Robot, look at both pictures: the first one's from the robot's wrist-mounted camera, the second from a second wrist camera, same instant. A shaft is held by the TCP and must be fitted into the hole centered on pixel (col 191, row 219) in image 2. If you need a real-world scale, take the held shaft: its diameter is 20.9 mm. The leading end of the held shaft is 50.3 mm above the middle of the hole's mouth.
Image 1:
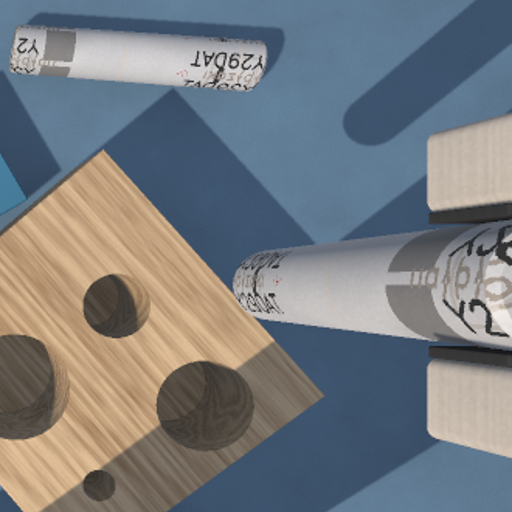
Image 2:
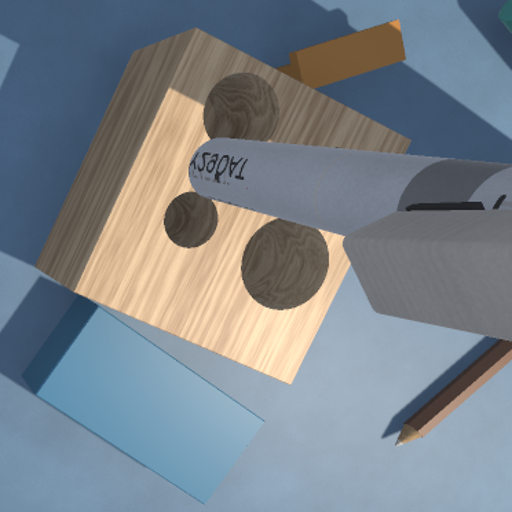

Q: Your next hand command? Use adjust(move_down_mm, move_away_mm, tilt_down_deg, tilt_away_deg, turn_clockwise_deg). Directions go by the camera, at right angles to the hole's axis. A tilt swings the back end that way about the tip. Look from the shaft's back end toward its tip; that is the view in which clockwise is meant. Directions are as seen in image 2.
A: adjust(20.6, 25.5, -5, 0, 0)
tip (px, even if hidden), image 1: (269, 285)
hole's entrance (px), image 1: (116, 306)
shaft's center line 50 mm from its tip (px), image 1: (363, 285)
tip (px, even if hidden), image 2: (215, 168)
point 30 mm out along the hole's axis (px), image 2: (235, 228)
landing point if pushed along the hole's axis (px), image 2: (143, 165)
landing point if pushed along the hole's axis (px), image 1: (202, 278)
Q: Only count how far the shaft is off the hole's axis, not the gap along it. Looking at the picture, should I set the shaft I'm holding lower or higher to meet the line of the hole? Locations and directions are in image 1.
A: lower
